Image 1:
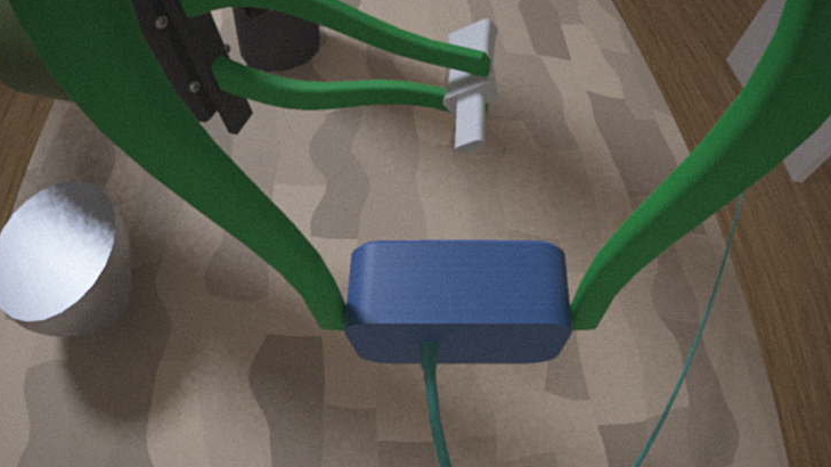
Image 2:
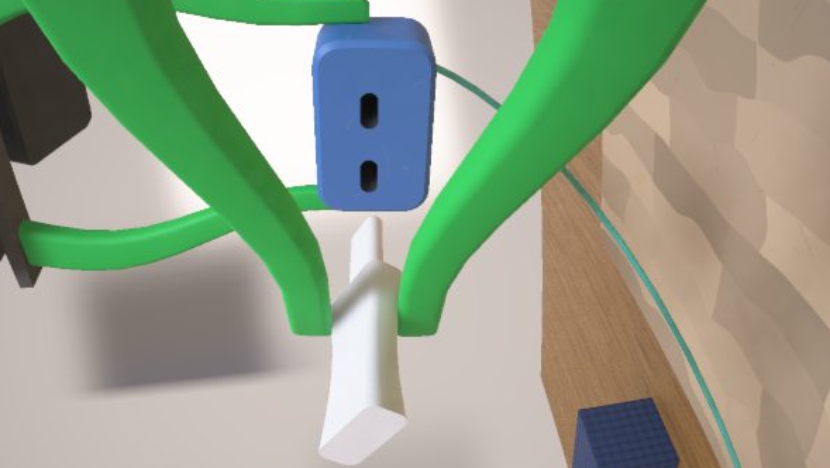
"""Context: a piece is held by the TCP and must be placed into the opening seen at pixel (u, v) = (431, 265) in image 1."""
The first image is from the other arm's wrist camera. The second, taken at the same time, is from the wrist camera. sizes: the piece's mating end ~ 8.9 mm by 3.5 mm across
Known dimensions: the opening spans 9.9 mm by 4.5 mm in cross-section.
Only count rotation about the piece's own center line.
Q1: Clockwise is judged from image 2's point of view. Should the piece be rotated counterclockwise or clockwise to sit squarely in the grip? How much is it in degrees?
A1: 31 degrees counterclockwise
